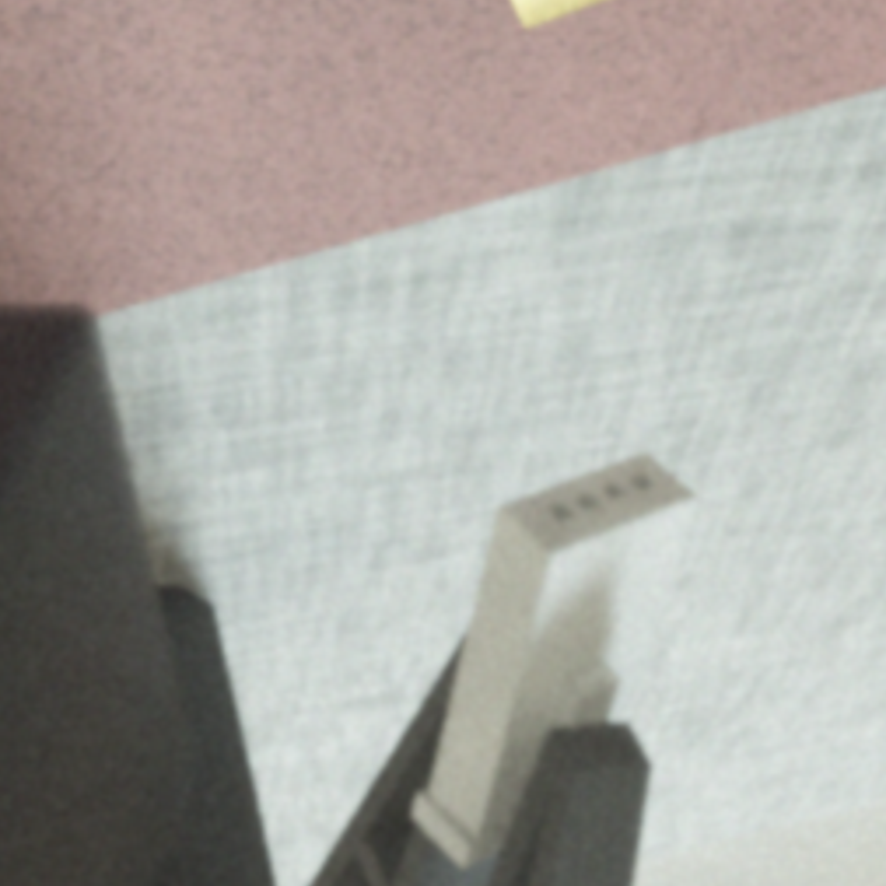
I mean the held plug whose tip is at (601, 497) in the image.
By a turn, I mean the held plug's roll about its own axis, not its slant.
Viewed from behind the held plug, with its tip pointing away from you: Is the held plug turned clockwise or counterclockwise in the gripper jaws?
Clockwise
